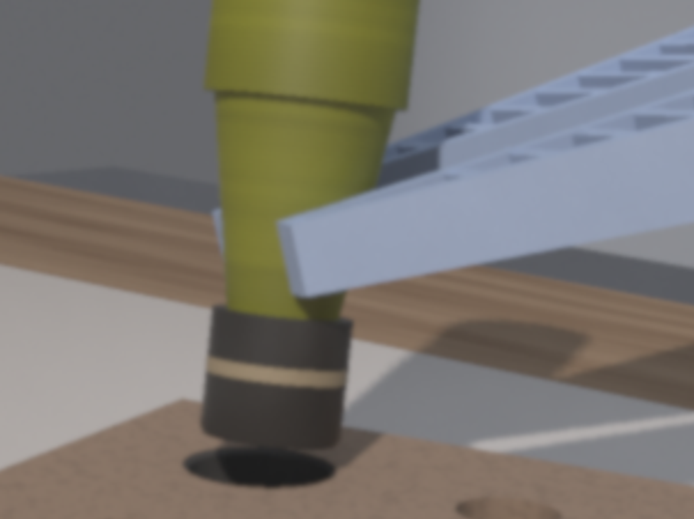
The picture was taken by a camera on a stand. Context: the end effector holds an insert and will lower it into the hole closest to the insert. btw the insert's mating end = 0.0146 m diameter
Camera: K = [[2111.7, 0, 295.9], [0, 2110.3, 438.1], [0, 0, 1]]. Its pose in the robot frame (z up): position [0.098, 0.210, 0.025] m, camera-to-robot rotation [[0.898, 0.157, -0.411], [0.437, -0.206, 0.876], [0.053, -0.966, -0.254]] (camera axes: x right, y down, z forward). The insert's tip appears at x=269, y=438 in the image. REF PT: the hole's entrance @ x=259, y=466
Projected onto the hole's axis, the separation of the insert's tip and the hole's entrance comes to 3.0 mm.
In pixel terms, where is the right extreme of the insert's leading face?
x=336, y=445
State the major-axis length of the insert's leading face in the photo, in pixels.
135
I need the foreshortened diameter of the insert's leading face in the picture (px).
17
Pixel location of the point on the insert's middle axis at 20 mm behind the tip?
x=290, y=243
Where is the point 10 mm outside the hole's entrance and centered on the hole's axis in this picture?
x=264, y=372
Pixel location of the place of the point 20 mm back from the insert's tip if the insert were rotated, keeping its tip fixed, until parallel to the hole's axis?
x=279, y=245
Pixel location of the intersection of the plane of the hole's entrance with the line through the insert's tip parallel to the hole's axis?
x=268, y=467
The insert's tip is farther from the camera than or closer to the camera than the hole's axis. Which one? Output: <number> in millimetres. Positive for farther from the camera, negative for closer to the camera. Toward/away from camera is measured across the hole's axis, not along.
0
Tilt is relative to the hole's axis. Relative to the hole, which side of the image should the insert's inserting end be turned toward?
Right
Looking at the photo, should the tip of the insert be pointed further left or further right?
It should be pointed further right.
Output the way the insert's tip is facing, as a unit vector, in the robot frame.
[0.01, -0.14, -0.99]
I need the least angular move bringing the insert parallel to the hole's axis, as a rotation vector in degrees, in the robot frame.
[8, 1, 0]
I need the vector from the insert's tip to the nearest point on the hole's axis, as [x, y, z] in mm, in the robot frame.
[-0.8, -0.4, 0.0]
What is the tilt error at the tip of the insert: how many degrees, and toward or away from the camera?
7° toward the camera
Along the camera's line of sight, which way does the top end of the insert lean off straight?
Away from the camera
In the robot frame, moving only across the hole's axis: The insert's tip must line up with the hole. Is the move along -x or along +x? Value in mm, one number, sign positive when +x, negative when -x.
-1
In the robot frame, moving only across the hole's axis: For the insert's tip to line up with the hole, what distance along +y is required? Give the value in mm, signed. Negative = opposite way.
0
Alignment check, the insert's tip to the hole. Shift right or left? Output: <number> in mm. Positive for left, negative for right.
1
